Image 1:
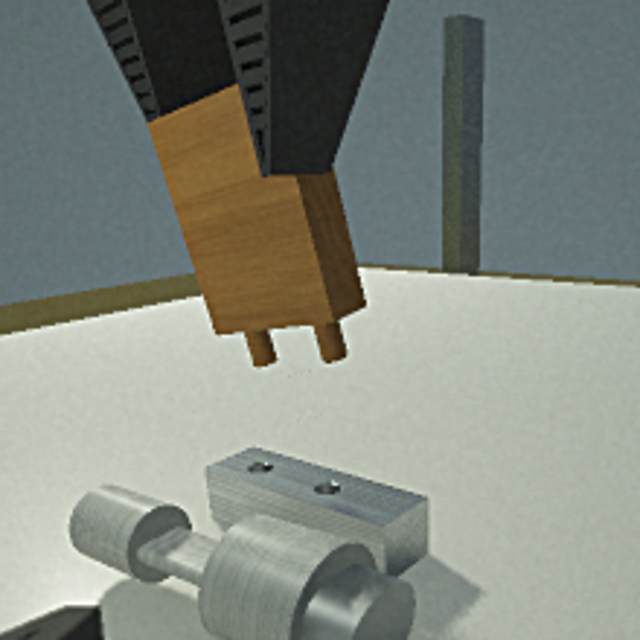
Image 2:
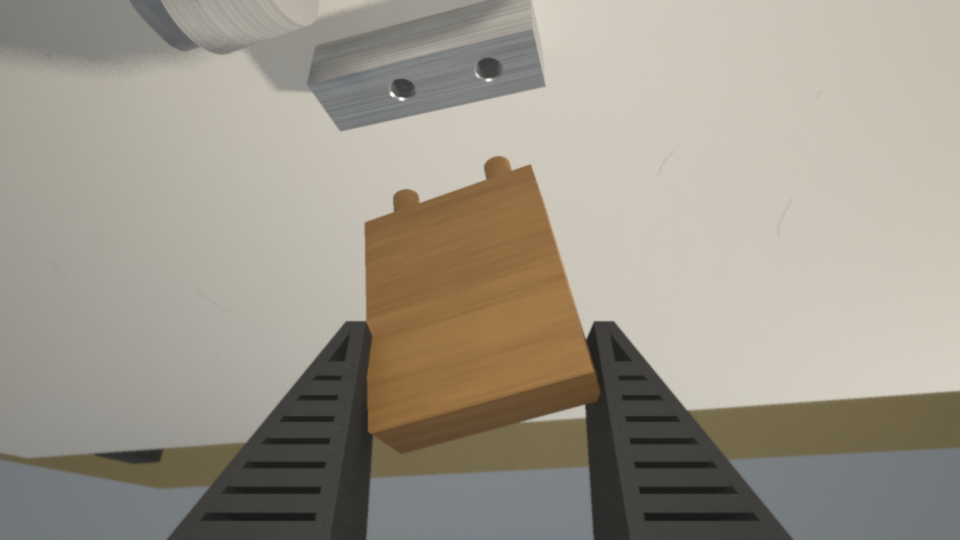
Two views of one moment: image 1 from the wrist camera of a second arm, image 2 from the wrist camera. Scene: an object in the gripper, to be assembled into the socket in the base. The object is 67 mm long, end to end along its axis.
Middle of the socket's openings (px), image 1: (293, 477)
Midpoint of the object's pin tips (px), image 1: (299, 362)
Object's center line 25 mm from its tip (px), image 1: (273, 271)
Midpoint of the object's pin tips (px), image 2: (450, 181)
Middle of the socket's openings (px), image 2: (444, 79)
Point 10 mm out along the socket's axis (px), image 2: (443, 104)
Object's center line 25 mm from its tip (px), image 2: (461, 251)
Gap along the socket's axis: 32 mm
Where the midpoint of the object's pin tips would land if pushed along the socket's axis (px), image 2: (453, 96)
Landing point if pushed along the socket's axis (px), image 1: (307, 469)
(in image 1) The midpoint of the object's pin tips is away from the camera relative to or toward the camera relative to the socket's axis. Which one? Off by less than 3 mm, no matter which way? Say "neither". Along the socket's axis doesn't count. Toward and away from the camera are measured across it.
Away
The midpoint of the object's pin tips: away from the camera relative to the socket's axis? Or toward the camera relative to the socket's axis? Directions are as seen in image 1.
Away
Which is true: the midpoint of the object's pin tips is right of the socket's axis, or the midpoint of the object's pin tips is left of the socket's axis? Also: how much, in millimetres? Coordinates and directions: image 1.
4 mm right
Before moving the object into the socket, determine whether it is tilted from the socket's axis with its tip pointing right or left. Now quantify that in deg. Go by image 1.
11° right
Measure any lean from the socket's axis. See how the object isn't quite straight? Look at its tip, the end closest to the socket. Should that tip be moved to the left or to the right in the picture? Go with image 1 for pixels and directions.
Left
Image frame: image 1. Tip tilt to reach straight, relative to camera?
3° away from the camera.
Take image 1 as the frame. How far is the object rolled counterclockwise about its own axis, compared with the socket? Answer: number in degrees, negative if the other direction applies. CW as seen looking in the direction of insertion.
2
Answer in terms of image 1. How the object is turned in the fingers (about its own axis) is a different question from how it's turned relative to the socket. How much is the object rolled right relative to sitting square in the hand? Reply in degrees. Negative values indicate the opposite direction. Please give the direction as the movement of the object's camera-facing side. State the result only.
19
